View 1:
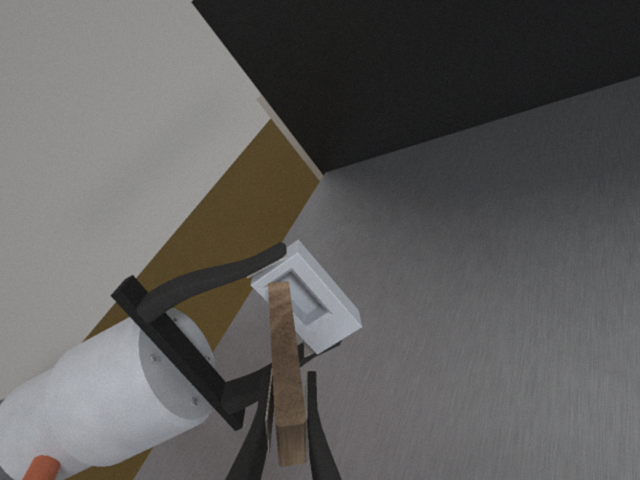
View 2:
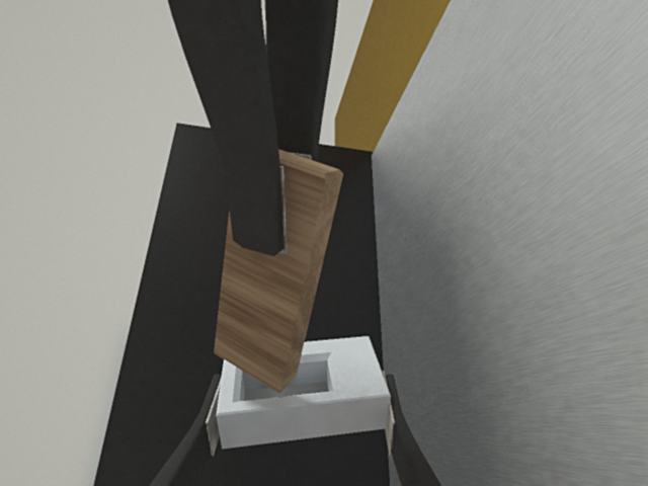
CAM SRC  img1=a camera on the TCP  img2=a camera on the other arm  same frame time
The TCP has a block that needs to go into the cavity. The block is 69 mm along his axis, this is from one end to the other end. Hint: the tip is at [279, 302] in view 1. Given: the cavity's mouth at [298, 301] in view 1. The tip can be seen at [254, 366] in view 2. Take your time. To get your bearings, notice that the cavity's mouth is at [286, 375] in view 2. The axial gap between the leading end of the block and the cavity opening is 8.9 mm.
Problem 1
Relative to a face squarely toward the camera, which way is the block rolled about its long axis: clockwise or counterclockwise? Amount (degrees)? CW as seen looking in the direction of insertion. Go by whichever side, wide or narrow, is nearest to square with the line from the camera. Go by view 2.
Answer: 31° clockwise

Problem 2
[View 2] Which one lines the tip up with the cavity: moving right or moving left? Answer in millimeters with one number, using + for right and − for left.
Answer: 10.1

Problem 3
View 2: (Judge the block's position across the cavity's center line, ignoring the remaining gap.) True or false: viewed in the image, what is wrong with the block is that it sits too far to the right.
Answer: False

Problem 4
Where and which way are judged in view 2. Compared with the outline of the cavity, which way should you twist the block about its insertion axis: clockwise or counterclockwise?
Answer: Twist it counterclockwise.

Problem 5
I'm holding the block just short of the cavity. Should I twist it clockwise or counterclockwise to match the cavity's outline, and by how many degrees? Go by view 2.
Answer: Counterclockwise, 37 degrees.

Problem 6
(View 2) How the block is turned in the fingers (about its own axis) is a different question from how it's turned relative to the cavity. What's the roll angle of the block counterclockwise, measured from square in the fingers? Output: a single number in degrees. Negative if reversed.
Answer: -1

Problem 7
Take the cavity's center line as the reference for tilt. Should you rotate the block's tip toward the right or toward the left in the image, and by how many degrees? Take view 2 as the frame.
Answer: Toward the right, 12°

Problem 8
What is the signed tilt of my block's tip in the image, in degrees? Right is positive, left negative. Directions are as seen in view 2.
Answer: -12°

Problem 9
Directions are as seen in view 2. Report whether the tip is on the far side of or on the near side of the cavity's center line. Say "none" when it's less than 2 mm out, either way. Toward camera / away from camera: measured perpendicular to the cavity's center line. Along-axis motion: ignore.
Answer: Near side

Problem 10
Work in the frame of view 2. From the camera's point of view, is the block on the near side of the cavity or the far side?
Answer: The near side.
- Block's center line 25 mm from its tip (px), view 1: [283, 342]
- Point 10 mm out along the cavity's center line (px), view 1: [298, 313]
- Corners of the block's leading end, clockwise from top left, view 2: [217, 355], [233, 343], [292, 377], [278, 392]
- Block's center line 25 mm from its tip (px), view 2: [265, 302]
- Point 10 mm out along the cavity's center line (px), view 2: [284, 353]
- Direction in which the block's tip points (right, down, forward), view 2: [-0.20, 0.89, 0.41]
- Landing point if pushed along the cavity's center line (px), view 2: [256, 386]
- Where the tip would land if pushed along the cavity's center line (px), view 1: [280, 292]

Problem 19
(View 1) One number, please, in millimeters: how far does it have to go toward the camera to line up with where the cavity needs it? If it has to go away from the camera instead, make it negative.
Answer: -4.9 mm
